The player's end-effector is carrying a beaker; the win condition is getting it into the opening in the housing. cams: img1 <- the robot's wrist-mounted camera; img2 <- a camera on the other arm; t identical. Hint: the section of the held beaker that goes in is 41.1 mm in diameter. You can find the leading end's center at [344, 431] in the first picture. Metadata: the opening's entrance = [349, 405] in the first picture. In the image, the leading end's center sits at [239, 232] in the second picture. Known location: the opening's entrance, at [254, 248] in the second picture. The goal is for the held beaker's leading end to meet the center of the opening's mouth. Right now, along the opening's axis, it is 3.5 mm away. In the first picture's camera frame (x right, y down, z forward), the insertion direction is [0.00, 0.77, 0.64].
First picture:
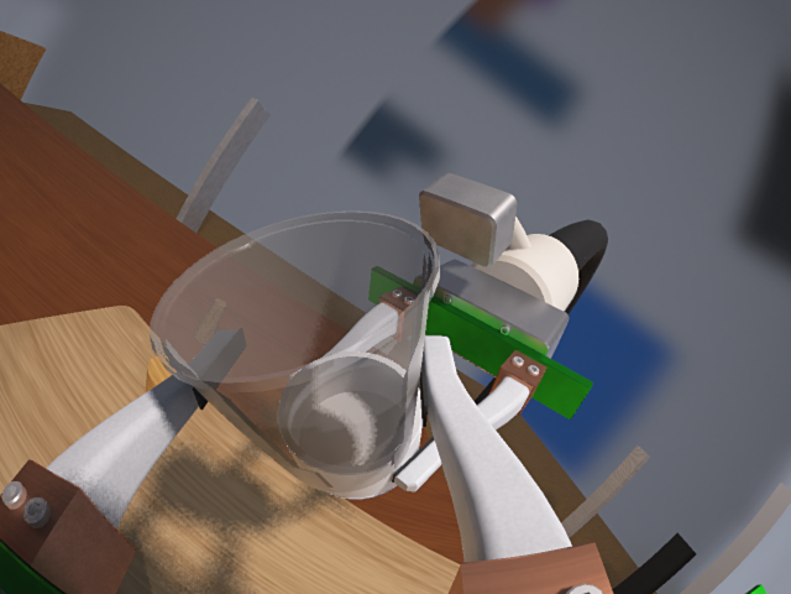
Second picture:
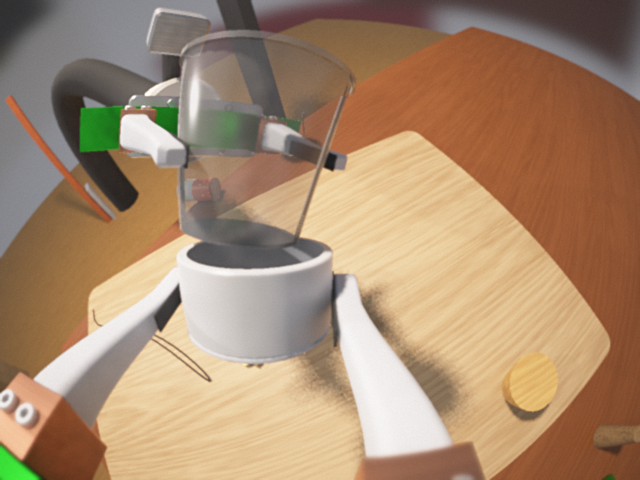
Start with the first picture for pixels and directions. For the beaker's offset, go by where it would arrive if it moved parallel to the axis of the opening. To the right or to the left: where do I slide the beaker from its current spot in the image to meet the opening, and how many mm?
To the right, 3 mm
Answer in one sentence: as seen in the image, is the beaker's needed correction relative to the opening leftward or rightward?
Its needed correction is rightward.
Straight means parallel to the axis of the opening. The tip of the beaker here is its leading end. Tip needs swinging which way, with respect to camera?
Away from the camera.
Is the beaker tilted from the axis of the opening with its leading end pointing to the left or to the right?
right
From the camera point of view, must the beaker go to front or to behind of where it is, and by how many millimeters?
To behind, 11 mm
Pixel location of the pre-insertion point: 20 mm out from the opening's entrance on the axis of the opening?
[342, 368]
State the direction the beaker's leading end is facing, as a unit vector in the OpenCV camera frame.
[0.12, 0.82, 0.56]
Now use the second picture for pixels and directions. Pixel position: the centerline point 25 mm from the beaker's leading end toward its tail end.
[249, 159]
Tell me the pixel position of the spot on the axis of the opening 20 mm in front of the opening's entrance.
[254, 183]
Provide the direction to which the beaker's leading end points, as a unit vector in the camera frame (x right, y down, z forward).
[-0.17, 0.97, 0.19]
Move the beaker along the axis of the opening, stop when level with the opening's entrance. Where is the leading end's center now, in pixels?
[239, 242]
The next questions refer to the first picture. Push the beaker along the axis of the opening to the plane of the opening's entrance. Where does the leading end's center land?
[345, 436]
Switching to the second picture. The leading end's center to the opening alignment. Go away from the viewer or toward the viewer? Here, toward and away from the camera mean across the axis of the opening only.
toward
